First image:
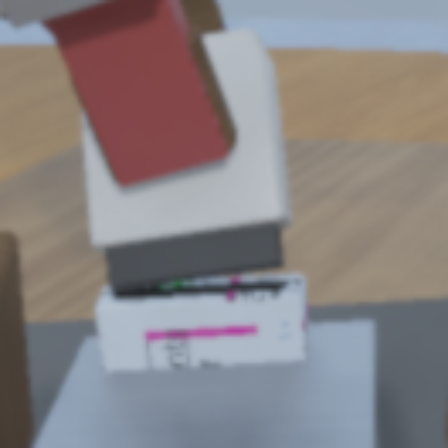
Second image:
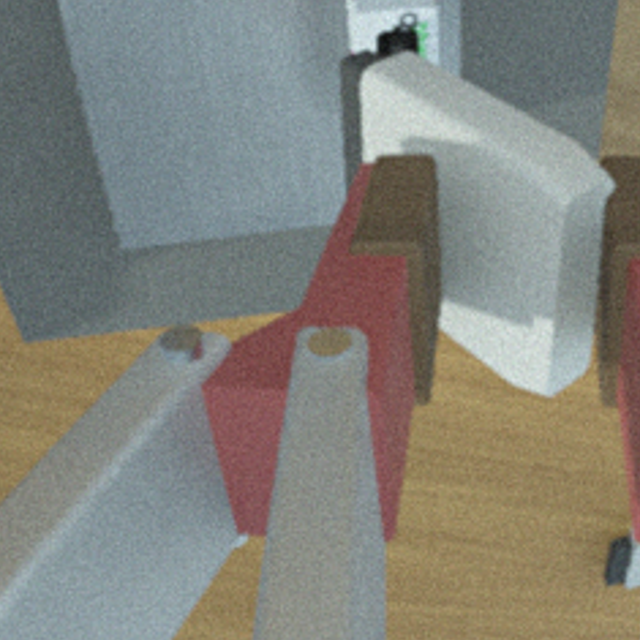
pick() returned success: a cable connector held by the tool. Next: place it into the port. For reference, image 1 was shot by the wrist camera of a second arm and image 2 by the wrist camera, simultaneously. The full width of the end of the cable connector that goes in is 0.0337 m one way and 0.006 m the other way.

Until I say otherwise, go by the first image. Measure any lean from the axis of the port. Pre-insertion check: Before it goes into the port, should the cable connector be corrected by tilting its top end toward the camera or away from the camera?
Its top end should be tilted 31.8° toward the camera.
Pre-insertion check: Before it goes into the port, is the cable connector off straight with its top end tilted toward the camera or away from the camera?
Its top end is tilted 31.8° away from the camera.
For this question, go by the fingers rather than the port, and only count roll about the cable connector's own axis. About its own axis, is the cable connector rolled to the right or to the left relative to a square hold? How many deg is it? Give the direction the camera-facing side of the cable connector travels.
left, 3.8 degrees
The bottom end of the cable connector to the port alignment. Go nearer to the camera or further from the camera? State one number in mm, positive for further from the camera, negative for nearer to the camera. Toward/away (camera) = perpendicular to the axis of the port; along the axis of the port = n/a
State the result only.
+7.4
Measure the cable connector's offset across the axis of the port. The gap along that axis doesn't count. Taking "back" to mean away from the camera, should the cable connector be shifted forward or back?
back
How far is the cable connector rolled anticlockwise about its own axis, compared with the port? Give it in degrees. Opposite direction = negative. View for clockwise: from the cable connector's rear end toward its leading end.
-2.9
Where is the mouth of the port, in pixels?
(200, 290)
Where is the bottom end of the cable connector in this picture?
(196, 277)
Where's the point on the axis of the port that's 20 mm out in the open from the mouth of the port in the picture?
(189, 192)
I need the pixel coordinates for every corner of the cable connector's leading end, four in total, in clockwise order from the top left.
(106, 286), (280, 261), (285, 268), (115, 292)
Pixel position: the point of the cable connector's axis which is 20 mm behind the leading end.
(186, 176)
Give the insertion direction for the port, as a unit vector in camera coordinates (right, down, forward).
[0.10, 0.92, 0.37]
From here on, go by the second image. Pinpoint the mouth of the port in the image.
(399, 119)
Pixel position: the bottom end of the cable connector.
(358, 147)
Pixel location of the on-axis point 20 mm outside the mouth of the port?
(418, 199)
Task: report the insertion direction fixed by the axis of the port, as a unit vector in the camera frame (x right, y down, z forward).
[-0.23, -0.67, 0.71]
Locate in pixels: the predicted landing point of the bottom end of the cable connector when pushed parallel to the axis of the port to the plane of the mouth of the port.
(354, 127)
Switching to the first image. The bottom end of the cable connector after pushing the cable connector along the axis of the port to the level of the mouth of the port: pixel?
(199, 303)
